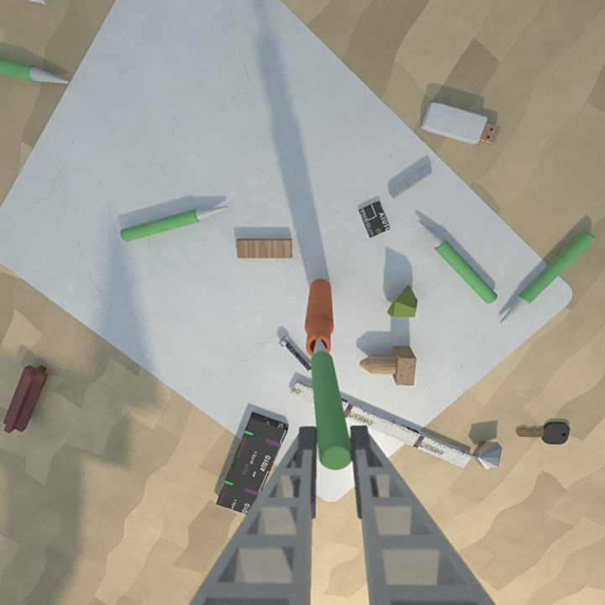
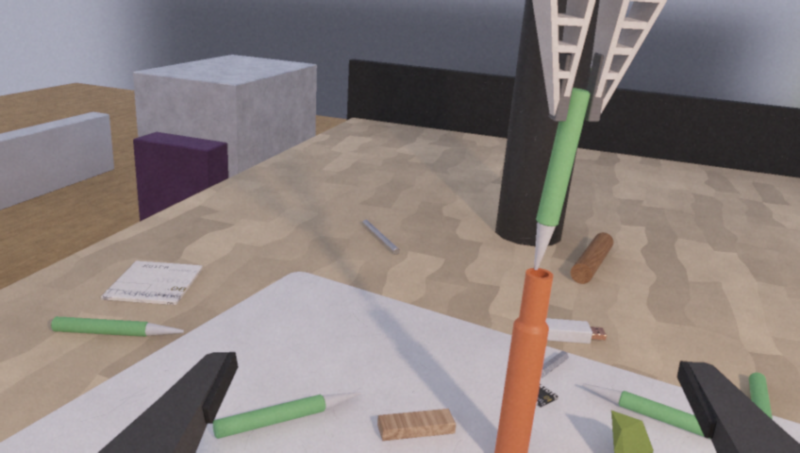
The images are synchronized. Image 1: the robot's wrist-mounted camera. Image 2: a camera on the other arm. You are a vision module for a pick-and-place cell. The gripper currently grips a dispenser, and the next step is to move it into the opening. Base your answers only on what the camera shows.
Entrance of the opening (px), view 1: (318, 346)
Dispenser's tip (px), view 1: (318, 338)
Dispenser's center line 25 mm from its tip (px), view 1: (321, 359)
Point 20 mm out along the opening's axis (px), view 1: (317, 363)
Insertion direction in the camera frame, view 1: [0.06, -0.30, 0.95]
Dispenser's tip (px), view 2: (535, 269)
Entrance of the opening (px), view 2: (539, 273)
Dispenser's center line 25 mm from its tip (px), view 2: (546, 223)
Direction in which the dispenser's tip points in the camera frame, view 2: [-0.14, 0.92, 0.35]
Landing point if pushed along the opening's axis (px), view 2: (535, 269)
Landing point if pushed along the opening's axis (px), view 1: (318, 338)
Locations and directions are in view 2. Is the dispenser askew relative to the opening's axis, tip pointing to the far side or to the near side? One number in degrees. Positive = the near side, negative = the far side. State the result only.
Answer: +1
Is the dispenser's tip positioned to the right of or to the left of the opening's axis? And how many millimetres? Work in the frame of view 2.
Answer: Left, 2.3 mm
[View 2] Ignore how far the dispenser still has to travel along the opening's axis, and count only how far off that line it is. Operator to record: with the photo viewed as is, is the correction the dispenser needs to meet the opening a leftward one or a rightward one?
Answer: Rightward
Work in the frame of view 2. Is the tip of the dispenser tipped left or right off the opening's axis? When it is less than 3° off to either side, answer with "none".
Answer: Left
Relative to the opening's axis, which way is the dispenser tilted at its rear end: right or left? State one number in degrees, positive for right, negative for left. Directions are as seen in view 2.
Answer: +4
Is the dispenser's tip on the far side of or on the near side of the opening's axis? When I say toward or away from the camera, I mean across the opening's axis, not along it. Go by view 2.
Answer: Far side
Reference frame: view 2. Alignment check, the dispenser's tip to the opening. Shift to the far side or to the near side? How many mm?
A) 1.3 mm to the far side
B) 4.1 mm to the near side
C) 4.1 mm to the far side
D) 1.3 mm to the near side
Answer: B
